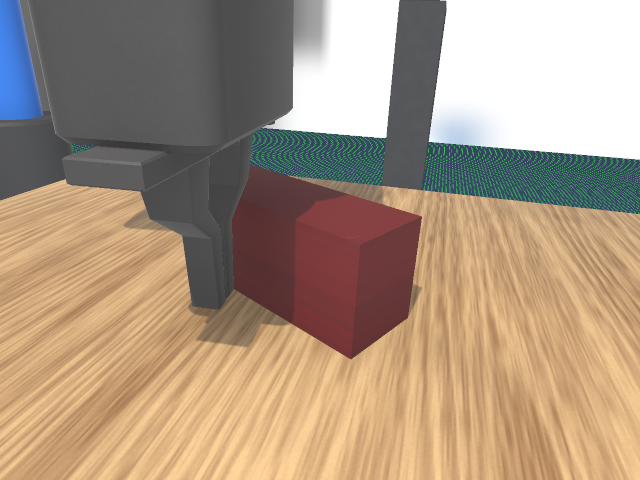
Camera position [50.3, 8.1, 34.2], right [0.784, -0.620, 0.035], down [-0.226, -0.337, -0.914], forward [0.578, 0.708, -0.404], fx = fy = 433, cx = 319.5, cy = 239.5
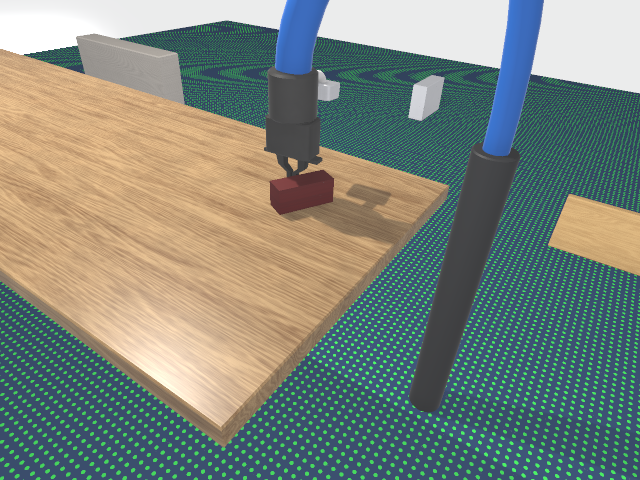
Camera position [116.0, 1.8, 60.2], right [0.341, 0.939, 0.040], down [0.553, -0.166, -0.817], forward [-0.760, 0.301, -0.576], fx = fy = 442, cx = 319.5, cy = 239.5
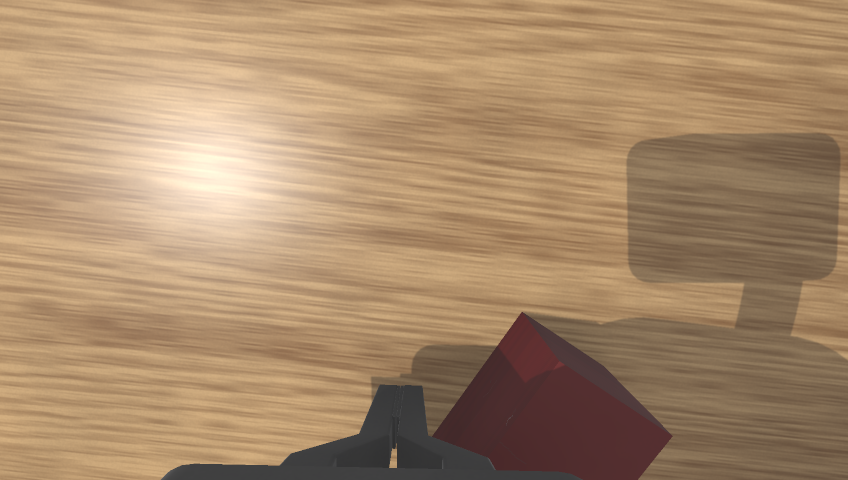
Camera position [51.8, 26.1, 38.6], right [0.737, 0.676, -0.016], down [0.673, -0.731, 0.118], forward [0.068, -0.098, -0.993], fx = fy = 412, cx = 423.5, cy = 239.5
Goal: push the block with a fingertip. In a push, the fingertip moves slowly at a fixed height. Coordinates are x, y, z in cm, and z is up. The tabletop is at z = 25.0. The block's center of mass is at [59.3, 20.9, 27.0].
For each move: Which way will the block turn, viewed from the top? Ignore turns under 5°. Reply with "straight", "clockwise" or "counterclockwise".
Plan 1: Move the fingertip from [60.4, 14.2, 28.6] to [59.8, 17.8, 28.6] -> straight
